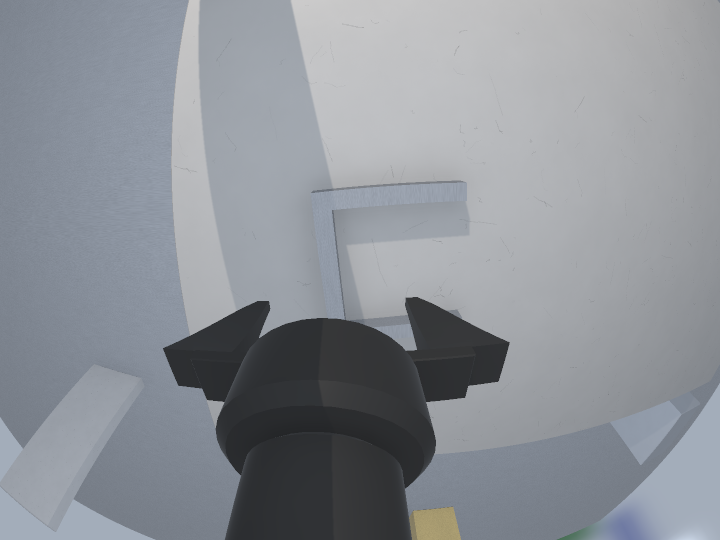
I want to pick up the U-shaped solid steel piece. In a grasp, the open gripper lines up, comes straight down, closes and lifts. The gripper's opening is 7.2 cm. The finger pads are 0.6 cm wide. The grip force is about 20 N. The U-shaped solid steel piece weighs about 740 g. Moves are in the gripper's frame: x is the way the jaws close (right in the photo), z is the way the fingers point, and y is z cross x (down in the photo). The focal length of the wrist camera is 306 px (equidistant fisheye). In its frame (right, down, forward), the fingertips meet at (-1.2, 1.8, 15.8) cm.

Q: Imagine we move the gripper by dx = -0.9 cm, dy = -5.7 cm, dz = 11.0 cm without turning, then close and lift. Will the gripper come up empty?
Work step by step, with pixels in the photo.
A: Open fingertips: (285, 179) and (373, 175)
Their height above the table: 0.8 cm
Way in: clear.
Between the pads: nothing. They close 0.6 cm to the side of it.
Answer: Yes.

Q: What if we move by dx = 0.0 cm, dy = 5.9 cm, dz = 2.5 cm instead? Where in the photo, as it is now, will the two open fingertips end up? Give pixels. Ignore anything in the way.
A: (291, 361) and (395, 359)

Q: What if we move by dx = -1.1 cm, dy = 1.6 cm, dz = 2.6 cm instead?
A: (267, 307) and (380, 305)
